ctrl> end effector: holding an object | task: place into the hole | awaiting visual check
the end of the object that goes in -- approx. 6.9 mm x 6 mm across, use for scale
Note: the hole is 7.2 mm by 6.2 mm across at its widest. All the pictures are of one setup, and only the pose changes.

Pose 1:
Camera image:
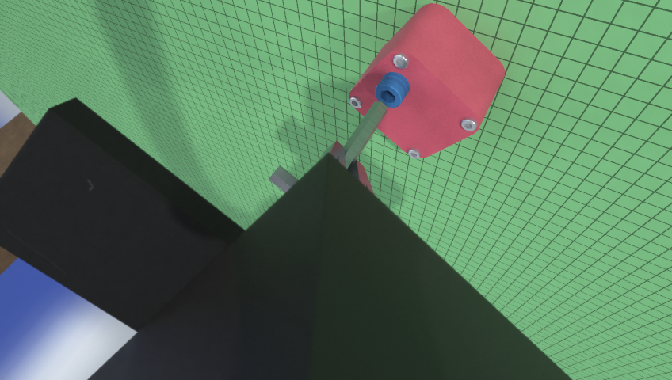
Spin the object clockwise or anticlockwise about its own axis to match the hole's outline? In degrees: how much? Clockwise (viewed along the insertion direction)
0°

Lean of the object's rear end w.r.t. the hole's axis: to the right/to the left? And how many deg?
0°

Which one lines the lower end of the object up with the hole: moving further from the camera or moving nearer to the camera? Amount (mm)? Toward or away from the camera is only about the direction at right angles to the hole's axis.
Nearer, 0.1 mm

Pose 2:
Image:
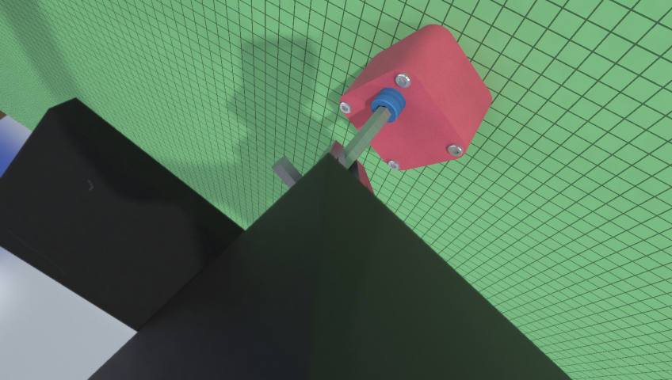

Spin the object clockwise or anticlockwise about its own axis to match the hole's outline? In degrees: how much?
Anticlockwise, 1°

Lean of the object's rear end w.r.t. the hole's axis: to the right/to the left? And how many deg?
Left, 3°

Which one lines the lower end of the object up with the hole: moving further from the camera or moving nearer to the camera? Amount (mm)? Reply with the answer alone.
Further, 1.4 mm

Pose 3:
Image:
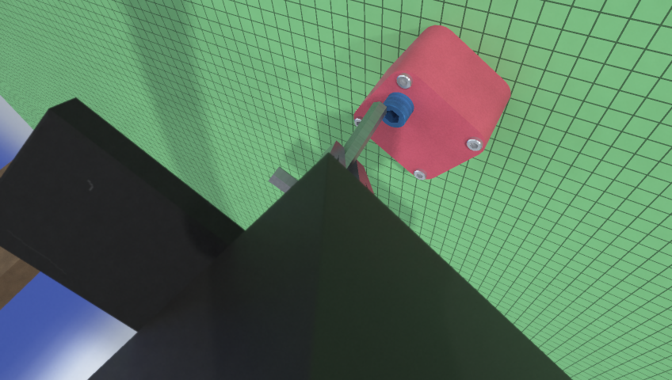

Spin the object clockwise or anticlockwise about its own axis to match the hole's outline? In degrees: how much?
Clockwise, 1°

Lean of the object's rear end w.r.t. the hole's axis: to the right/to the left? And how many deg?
Right, 2°

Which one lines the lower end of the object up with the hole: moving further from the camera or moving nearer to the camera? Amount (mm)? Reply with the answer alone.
Further, 1.2 mm
